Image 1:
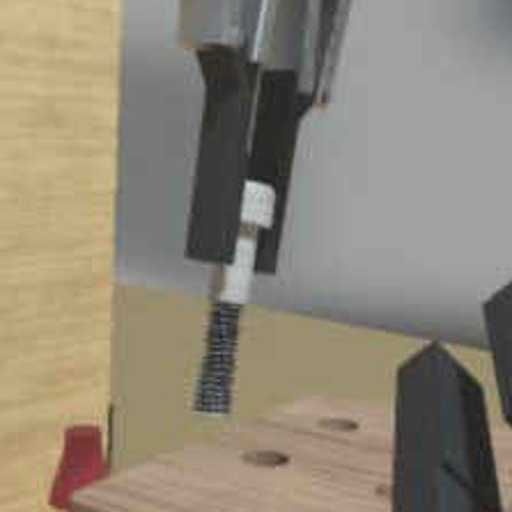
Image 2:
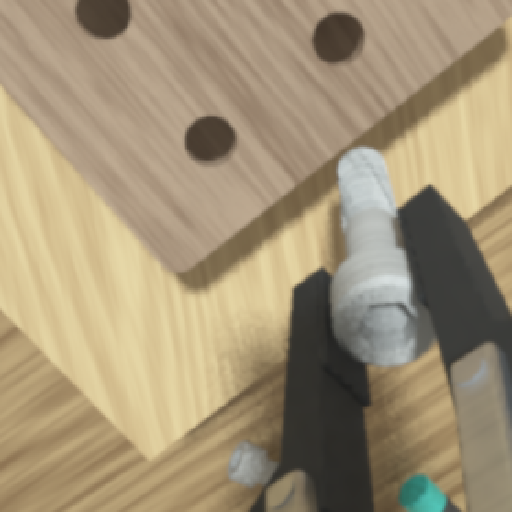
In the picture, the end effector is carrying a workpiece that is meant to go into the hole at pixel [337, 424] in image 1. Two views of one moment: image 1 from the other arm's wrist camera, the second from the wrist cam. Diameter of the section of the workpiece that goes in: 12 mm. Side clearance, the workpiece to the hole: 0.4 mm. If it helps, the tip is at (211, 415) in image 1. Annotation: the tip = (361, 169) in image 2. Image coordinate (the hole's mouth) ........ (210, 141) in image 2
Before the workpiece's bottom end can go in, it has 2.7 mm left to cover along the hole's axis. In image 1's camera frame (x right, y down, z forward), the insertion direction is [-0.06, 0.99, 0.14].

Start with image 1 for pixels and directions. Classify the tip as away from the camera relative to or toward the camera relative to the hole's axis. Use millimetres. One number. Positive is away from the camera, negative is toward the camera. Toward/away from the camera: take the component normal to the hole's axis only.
-6.1
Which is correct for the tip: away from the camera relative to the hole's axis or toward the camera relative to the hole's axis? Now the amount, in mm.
6.1 mm toward
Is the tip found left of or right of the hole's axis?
Left
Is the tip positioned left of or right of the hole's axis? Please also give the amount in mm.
36.7 mm left
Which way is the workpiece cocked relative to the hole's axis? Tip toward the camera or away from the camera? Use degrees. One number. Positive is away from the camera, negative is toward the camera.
-12
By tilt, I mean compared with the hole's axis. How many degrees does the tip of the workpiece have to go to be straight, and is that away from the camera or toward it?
12°, away from the camera
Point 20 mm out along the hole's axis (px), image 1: (341, 358)
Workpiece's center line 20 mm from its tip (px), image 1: (221, 346)
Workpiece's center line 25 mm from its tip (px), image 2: (369, 215)
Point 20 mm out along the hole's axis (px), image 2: (215, 160)
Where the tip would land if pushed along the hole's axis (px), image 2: (359, 166)
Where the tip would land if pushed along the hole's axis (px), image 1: (210, 424)
